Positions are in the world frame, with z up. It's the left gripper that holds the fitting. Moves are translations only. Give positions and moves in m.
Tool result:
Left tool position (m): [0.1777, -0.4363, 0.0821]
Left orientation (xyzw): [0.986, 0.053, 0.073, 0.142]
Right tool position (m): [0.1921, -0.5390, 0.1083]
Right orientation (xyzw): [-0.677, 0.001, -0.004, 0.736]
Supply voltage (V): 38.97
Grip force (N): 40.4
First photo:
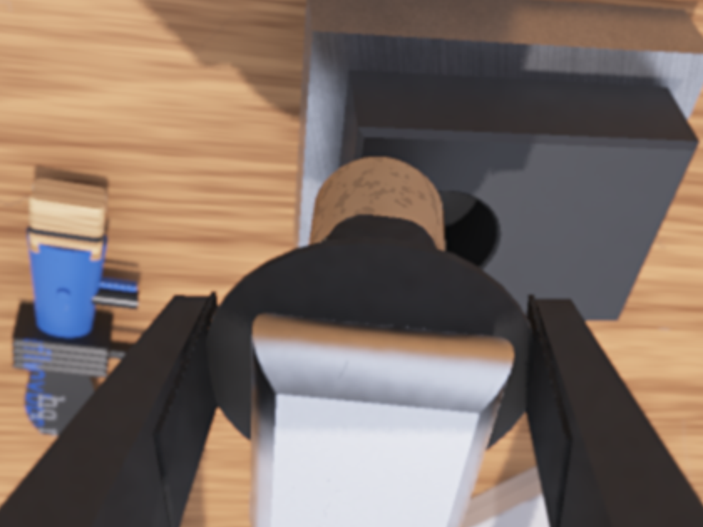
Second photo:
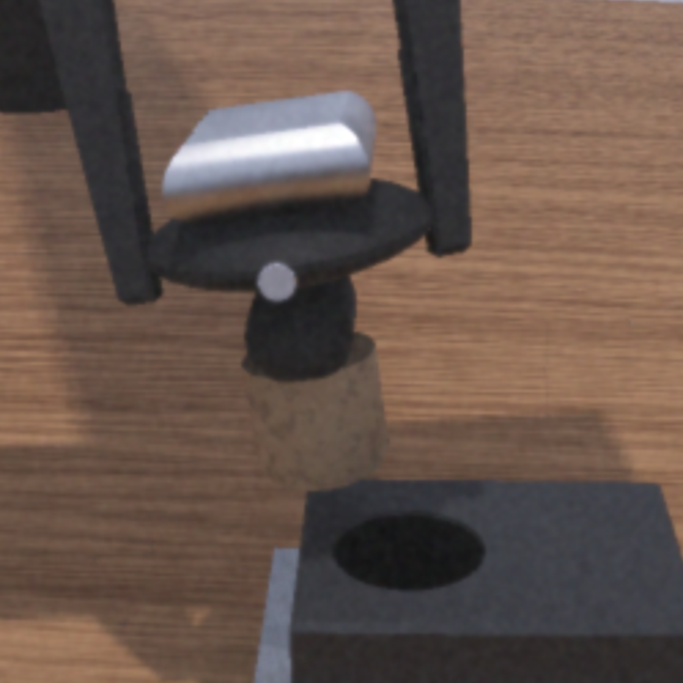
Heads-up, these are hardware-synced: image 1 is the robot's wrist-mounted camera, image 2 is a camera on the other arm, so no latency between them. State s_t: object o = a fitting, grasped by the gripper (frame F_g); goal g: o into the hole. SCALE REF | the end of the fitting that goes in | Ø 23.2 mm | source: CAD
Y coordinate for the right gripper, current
-0.5390
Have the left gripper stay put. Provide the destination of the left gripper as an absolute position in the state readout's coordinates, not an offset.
[0.1777, -0.4363, 0.0821]
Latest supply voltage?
38.97 V
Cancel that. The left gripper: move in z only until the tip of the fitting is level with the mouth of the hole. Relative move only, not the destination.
[0.0000, 0.0000, -0.0078]
